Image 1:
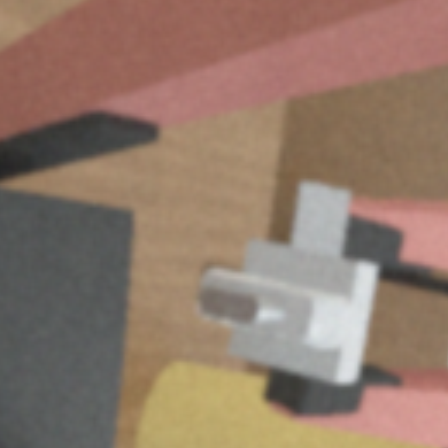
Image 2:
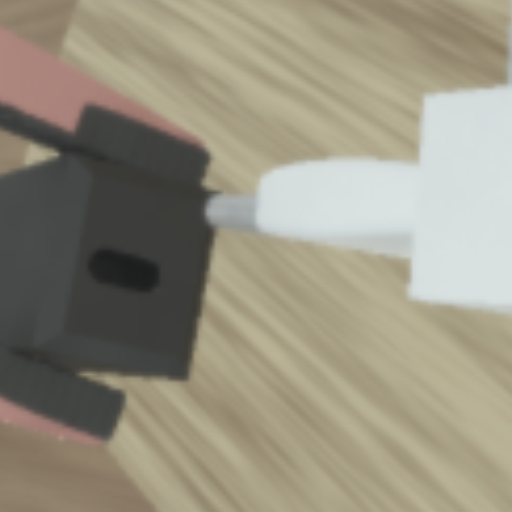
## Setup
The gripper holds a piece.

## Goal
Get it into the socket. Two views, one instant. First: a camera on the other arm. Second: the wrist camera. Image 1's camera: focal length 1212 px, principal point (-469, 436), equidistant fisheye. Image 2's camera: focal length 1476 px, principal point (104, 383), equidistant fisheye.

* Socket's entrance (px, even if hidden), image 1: (73, 335)
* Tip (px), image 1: (228, 304)
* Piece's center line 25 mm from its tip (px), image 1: (282, 308)
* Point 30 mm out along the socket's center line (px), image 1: (236, 346)
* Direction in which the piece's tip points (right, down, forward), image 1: [-0.77, 0.07, -0.64]
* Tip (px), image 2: (236, 214)
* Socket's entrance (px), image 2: (125, 270)
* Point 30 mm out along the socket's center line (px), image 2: (239, 260)
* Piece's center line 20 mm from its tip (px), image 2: (386, 212)
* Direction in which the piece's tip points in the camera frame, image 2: [-0.60, -0.07, 0.80]
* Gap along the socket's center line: 27.5 mm
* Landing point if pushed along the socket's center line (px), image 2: (132, 231)
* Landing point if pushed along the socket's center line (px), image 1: (77, 288)

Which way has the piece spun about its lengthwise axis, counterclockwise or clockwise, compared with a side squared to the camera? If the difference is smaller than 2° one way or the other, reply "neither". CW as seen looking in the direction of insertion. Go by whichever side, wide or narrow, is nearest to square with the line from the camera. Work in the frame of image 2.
Clockwise

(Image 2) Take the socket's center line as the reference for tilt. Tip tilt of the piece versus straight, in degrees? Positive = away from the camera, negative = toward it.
-16°

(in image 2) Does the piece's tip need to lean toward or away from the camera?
It needs to lean away from the camera.

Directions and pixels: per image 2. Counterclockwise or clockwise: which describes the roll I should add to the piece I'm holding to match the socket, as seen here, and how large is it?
Clockwise, 6°.

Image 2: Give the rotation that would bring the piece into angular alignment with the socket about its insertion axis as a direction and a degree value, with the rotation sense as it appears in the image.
clockwise 6 deg

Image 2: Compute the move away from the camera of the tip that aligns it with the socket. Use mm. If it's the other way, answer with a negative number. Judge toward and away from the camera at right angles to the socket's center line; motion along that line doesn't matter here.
-1.5

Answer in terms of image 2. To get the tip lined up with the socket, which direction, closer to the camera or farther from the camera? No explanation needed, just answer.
Closer

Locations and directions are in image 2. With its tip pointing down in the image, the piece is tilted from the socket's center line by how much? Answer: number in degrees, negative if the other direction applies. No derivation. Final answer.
-4
